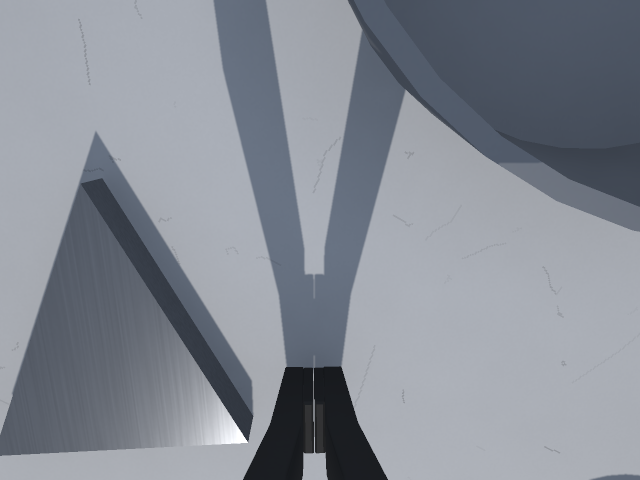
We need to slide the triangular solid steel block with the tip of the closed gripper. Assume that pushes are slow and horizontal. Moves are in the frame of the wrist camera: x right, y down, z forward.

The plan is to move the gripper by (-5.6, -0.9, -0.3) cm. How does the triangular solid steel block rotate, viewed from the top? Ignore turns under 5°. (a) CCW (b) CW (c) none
b

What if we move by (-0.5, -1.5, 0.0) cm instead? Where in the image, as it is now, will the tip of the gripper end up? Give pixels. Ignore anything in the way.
(293, 331)

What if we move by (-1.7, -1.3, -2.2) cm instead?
(235, 359)

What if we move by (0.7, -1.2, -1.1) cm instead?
(344, 353)
